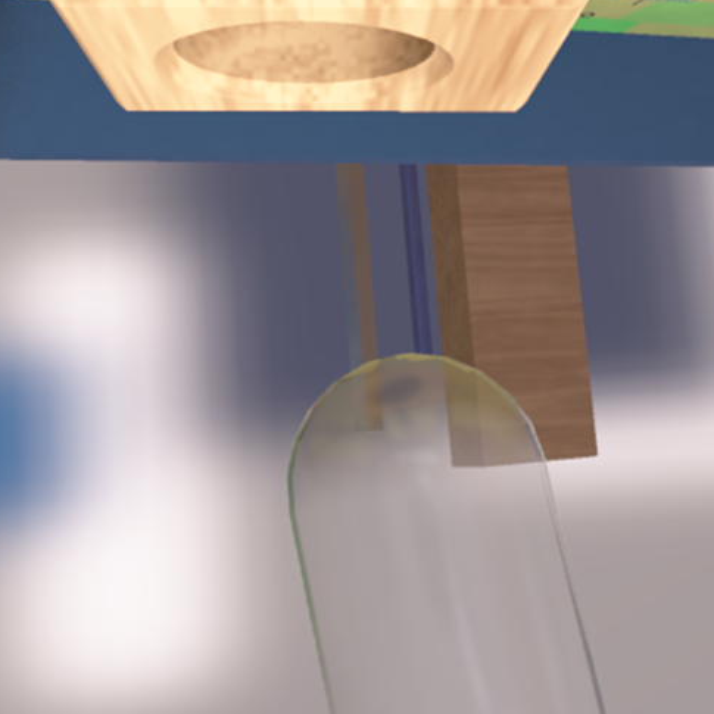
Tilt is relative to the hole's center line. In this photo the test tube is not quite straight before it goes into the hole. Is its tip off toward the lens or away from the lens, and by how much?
Away from the lens, 2°

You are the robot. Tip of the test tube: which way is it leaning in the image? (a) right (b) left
b

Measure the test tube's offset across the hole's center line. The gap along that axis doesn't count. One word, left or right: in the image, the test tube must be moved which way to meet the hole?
left

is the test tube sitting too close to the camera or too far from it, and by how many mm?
too far from the camera, 3.0 mm

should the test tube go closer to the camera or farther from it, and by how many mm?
closer to the camera, 3.0 mm

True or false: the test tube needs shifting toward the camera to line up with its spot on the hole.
True
